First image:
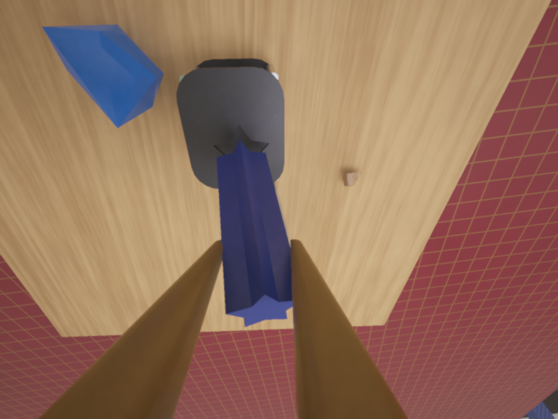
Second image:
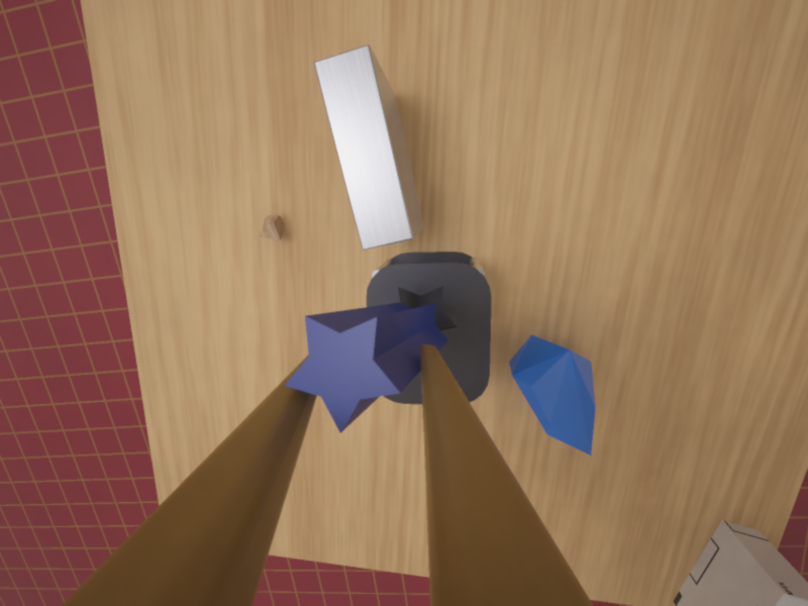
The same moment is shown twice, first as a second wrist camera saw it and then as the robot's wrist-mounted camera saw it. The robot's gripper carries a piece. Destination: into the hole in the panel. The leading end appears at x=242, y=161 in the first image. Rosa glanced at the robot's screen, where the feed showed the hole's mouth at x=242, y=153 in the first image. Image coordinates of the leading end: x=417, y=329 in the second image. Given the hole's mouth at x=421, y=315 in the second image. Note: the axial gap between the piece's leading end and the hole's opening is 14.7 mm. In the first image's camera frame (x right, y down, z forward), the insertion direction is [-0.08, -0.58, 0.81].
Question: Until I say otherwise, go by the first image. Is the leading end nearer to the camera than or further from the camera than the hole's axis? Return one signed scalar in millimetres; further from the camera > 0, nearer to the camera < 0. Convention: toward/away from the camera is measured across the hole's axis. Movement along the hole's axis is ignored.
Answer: -1.5

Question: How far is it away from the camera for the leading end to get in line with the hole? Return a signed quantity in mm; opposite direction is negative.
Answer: 1.5

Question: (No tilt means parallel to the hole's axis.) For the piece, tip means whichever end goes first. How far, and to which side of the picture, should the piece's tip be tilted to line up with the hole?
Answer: 9° to the right

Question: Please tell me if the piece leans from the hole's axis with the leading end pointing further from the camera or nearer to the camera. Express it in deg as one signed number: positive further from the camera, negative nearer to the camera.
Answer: -12

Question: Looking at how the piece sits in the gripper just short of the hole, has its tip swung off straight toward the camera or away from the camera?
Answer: Its tip has swung 12° toward the camera.

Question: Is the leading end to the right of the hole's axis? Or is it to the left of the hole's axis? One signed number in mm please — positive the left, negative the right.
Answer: -0.4

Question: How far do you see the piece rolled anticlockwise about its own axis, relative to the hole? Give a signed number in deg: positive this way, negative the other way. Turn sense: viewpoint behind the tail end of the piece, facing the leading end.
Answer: 0
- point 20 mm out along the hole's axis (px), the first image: x=240, y=168
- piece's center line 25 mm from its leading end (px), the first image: x=247, y=193
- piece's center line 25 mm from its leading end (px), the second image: x=403, y=336
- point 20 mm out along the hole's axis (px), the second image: x=417, y=330
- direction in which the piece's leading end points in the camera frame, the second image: [0.23, -0.04, 0.97]
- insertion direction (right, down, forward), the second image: [0.11, -0.26, 0.96]
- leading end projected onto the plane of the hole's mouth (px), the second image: x=420, y=318
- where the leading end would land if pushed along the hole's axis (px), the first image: x=242, y=150

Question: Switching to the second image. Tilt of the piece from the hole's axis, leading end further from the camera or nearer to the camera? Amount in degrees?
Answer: 11° further

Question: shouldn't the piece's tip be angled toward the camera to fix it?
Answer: yes
